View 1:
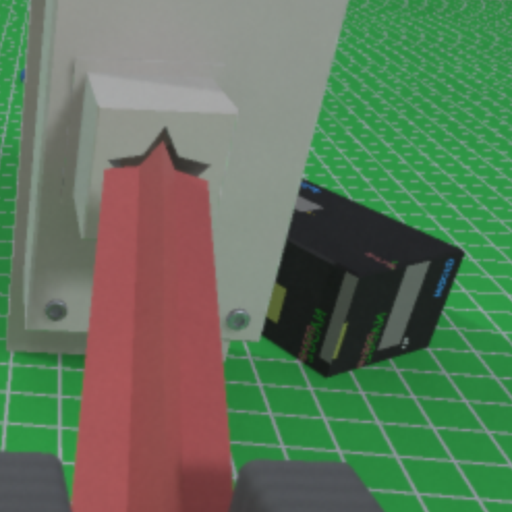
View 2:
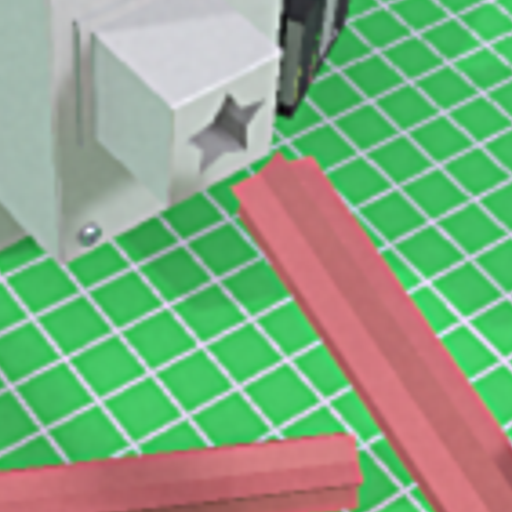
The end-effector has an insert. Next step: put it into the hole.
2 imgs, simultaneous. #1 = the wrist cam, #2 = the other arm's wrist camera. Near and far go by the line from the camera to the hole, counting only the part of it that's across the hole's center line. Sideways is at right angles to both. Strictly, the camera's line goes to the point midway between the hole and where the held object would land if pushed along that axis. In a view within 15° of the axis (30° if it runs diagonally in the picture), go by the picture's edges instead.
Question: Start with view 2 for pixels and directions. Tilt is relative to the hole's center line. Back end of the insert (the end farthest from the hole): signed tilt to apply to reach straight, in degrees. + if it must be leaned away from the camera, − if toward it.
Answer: -4°
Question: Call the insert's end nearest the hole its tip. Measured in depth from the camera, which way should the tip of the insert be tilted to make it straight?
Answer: Away from the camera
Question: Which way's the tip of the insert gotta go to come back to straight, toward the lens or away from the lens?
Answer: Away
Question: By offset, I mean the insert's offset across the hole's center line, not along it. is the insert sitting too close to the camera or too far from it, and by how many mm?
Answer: too close to the camera, 4.5 mm
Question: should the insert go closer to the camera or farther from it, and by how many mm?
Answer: farther from the camera, 4.5 mm
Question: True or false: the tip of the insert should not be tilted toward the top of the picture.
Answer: True
